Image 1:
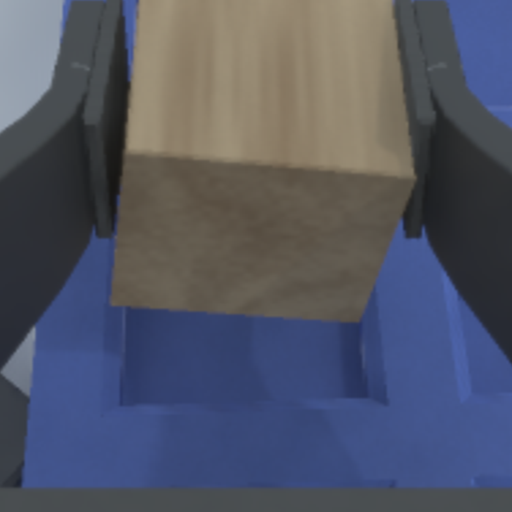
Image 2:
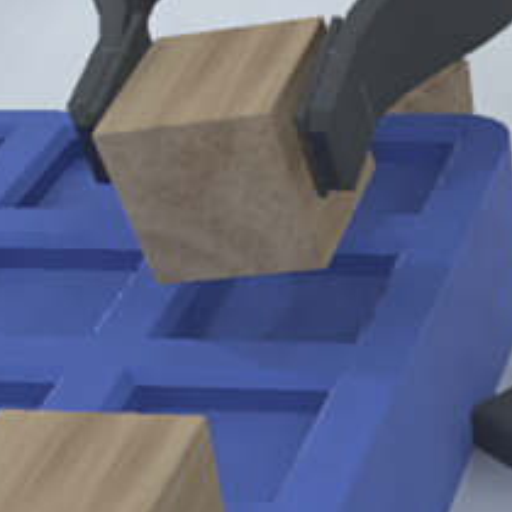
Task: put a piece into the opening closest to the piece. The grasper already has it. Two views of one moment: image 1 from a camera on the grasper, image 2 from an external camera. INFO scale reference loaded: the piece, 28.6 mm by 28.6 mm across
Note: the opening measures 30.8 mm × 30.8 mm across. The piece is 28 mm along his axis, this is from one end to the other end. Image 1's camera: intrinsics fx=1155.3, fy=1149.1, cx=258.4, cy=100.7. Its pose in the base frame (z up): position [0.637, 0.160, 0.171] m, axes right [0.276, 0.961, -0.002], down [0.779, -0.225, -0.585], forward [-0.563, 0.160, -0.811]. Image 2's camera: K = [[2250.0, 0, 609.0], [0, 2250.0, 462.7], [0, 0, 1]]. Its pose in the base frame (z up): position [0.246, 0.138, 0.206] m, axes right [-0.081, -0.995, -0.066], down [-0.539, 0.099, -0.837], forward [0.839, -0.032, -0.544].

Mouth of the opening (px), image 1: (240, 282)

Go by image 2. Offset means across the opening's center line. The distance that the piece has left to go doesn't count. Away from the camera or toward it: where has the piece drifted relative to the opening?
Toward it
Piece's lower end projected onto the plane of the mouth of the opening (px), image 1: (238, 263)

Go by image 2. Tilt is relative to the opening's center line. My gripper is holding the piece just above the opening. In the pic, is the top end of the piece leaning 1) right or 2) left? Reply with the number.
2

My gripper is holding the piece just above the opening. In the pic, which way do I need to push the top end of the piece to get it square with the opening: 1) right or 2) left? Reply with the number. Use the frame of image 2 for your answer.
1
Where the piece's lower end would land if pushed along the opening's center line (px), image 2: (280, 295)

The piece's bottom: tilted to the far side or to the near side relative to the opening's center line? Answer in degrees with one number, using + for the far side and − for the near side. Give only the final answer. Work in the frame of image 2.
3

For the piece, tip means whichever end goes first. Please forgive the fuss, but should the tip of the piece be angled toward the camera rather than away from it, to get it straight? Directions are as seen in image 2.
Yes
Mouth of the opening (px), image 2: (283, 286)
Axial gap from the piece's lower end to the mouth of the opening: 13 mm
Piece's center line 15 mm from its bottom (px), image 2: (237, 144)
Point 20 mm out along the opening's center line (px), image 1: (238, 203)

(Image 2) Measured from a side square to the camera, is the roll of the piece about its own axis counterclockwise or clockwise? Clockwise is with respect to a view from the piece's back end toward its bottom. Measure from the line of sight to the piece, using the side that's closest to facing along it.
Clockwise
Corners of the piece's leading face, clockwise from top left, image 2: (214, 185), (375, 167), (327, 269), (157, 286)

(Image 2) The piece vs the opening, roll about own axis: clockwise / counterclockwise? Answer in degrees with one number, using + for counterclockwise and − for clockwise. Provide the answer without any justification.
-2

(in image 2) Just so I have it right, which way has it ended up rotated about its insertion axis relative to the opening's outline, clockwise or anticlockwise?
Clockwise
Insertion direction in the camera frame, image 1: [0.00, 0.58, 0.81]
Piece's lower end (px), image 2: (268, 225)
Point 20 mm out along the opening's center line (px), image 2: (264, 174)
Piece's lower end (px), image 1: (236, 215)

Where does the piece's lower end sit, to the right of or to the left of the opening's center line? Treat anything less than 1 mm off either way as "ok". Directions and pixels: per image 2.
ok
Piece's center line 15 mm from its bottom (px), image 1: (253, 136)
